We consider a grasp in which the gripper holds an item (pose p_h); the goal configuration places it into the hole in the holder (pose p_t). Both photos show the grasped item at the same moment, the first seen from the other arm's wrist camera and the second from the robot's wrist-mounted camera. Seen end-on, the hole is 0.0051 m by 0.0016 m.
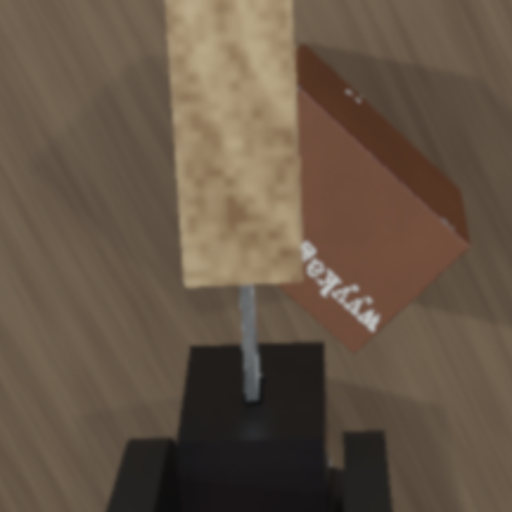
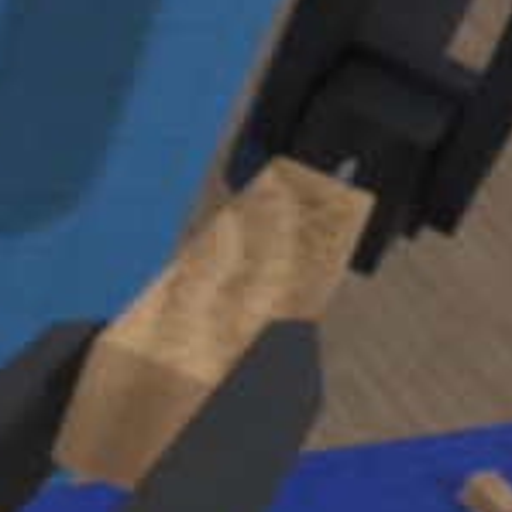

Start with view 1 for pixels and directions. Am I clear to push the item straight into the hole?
No. Shift the item 1.7 mm further from the camera. Then guide it straight in.

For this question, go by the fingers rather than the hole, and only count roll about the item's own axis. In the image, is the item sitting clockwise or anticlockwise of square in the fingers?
clockwise

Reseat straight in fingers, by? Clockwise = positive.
-26°

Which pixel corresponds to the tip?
(252, 387)

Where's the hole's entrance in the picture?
(254, 389)

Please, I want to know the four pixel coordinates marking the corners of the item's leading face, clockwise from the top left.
(247, 374), (258, 374), (258, 400), (246, 401)

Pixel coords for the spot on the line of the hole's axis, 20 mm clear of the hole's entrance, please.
(242, 185)

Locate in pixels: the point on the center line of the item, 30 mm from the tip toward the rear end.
(235, 70)

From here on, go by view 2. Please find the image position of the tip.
(345, 178)

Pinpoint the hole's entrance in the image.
(343, 187)

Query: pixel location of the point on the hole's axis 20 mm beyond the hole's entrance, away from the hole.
(280, 262)

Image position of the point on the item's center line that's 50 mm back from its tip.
(155, 402)

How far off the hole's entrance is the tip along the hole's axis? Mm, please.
1.2 mm

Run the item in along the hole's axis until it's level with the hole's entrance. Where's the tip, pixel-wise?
(349, 174)

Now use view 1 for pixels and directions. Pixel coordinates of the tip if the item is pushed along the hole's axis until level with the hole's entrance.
(253, 399)
